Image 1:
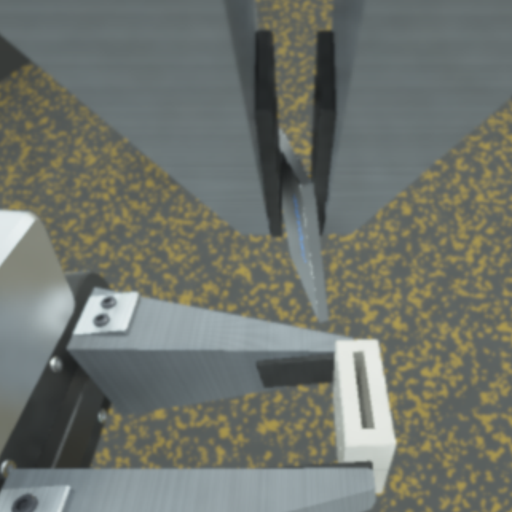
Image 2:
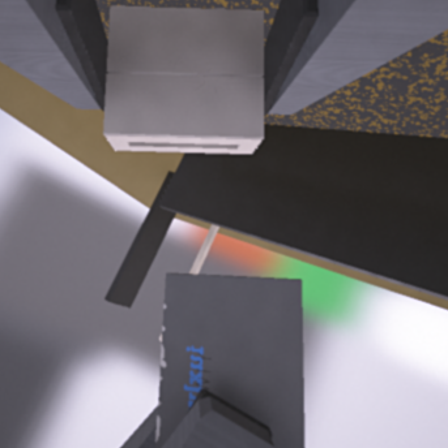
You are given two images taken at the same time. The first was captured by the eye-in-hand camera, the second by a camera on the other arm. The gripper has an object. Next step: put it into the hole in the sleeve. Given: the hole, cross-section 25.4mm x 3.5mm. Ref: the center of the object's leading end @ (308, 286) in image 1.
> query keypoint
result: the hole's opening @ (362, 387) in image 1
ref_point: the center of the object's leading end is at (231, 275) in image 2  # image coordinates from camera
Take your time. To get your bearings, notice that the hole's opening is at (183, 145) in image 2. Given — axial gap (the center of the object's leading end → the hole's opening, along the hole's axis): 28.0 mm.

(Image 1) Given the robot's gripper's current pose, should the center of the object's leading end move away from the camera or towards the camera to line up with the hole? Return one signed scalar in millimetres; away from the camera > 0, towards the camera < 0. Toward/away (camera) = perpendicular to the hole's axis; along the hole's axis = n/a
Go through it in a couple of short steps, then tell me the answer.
Image 1: leading end at (308, 286), hole at (362, 387)
Image 2: leading end at (231, 275), hole at (183, 145)
Let g be the gap along the axis, d the offset away from image 1's camera, and s the offset to the right in image 1
s ≈ -14.8 mm
In image 1 it looks 21.2 mm out along the axis: 0.58 g + 0.81 d + 0.09 s = 21.2
In image 2 it looks 22.9 mm out along the axis: 0.96 g + 0.03 d + 0.28 s = 22.9
Solving: g = 27.9 mm, d = 7.8 mm
Answer: -7.8
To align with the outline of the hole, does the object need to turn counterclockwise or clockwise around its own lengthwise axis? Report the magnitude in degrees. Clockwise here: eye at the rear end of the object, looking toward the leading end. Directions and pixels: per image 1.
Clockwise, 15°
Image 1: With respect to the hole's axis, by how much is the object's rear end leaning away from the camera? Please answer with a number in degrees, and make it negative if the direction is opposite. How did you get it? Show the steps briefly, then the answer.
If it were straight, the object would be seen about 49° from end-on
It's seen about 47° from end-on
Its rear end leans 49 - 47 = 2° towards the camera, so its leading end points away from the camera
Answer: -2
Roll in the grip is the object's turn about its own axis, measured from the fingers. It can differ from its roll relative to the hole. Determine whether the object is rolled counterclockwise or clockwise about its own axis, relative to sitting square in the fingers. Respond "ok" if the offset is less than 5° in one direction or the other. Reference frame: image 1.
Counterclockwise
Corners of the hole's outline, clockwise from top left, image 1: (352, 351), (364, 350), (375, 429), (361, 429)
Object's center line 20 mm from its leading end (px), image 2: (228, 396)
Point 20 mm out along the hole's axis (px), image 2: (181, 232)
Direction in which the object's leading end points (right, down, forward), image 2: [0.05, -0.98, 0.20]
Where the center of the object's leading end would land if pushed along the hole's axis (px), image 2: (232, 125)
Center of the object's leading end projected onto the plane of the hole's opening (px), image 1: (309, 361)
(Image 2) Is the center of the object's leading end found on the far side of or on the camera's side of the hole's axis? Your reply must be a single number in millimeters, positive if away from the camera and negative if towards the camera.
-13.2
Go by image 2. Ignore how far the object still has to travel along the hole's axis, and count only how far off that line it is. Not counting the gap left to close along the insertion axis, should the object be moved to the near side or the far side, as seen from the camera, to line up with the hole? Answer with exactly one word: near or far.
far
